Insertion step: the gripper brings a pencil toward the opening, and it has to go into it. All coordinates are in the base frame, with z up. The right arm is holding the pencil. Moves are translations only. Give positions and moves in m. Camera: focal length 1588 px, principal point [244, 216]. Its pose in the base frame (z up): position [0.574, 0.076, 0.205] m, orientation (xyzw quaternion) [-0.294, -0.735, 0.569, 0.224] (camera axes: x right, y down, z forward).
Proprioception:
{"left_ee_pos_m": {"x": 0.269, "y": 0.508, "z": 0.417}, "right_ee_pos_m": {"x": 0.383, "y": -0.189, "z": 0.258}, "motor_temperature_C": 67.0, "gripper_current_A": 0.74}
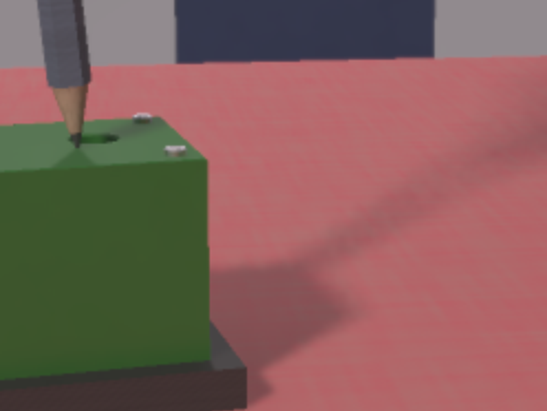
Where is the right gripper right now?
{"x": 0.383, "y": -0.189, "z": 0.258}
